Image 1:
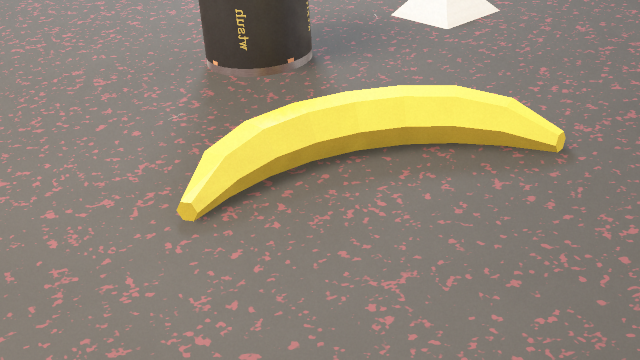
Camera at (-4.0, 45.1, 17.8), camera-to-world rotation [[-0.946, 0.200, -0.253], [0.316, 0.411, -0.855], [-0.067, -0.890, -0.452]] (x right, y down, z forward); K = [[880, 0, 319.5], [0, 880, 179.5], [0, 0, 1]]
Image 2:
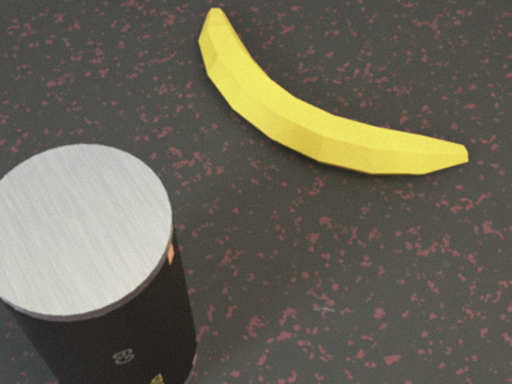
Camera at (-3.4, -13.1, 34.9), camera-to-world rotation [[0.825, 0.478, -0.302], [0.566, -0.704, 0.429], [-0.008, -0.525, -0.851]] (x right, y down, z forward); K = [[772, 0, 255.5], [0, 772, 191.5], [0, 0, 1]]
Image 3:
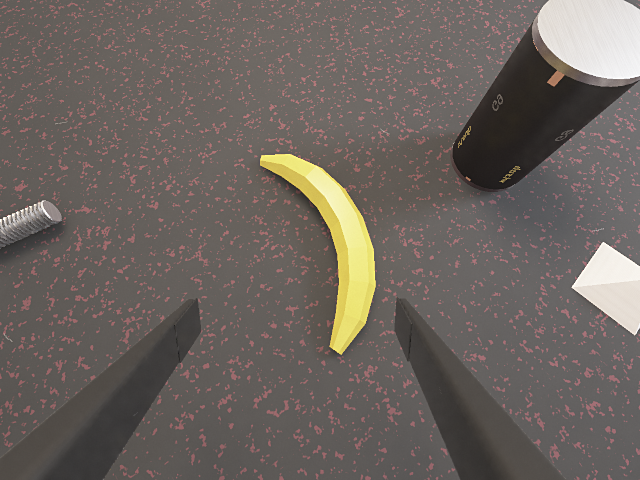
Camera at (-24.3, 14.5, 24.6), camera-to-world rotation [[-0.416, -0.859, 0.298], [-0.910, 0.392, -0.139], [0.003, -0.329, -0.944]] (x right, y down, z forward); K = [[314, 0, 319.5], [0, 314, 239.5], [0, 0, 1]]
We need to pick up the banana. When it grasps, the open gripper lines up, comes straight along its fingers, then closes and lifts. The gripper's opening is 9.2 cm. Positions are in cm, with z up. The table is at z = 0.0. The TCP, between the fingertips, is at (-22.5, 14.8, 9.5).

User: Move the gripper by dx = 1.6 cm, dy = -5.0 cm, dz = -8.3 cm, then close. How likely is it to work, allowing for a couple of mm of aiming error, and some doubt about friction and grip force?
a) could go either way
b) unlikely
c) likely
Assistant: c
